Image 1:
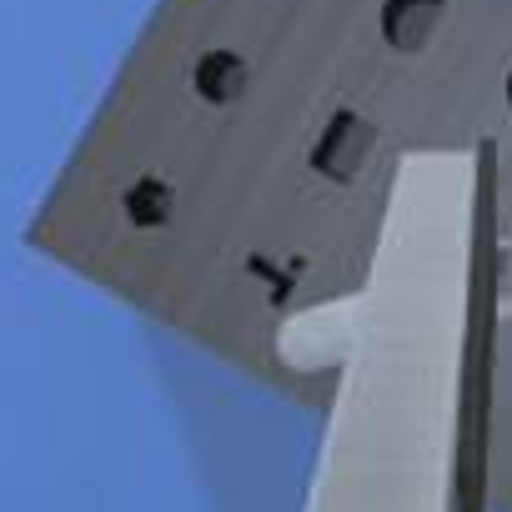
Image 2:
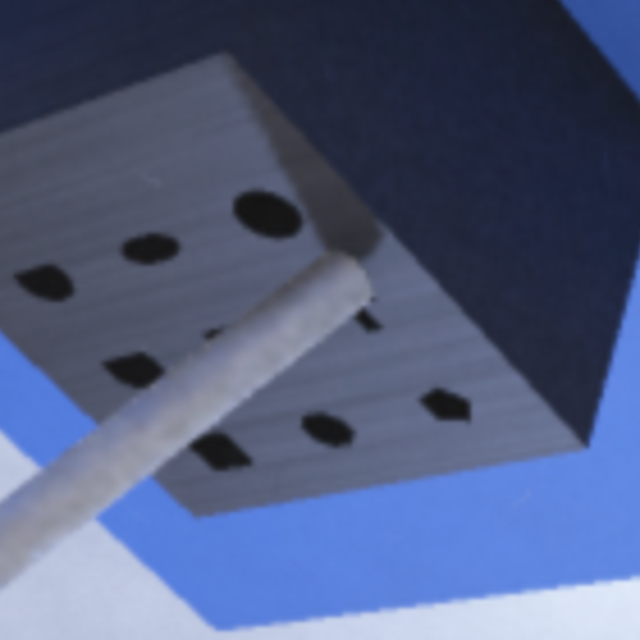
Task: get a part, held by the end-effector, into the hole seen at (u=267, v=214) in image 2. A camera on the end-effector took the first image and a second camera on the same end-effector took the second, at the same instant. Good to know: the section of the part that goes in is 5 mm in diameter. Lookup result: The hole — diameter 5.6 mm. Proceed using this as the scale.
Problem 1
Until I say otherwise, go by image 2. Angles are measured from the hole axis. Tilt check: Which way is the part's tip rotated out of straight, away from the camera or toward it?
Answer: The tip is rotated 4° toward the camera.

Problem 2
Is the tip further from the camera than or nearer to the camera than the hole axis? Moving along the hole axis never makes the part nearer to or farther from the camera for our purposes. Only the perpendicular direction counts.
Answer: Further

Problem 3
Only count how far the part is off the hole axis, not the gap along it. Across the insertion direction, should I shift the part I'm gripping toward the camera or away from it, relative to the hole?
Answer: I should shift it toward the camera.
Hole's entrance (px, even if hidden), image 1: (395, 343)
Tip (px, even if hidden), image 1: (303, 342)
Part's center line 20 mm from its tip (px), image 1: (391, 315)
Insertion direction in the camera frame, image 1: [0.06, 0.08, 1.00]
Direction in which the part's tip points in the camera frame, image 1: [-0.39, 0.22, 0.89]
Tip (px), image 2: (351, 273)
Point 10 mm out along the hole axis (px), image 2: (228, 315)
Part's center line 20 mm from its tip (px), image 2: (159, 422)
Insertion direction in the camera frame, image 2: [0.36, -0.75, 0.55]
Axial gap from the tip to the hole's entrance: 0.14 cm
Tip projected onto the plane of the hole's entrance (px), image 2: (355, 260)
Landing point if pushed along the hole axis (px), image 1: (305, 341)
